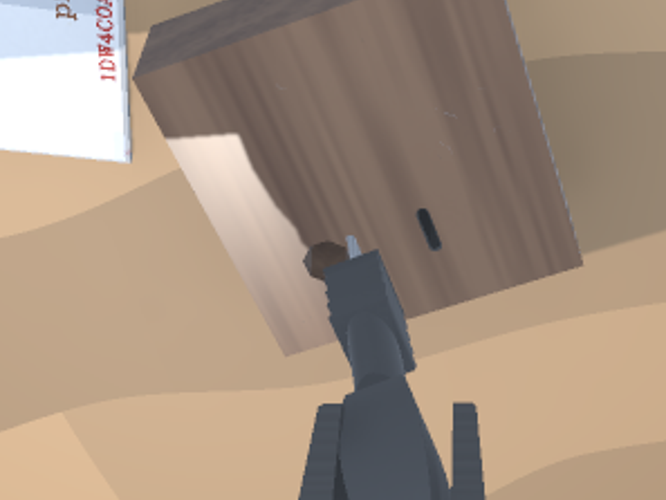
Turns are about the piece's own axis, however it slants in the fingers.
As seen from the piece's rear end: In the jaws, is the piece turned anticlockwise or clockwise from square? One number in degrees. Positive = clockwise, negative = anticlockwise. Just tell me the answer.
-17
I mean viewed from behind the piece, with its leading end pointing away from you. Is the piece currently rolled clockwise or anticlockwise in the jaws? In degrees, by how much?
17 deg anticlockwise
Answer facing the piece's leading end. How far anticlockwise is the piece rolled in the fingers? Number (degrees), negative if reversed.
-17
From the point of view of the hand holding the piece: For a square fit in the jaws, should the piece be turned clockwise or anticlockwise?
clockwise
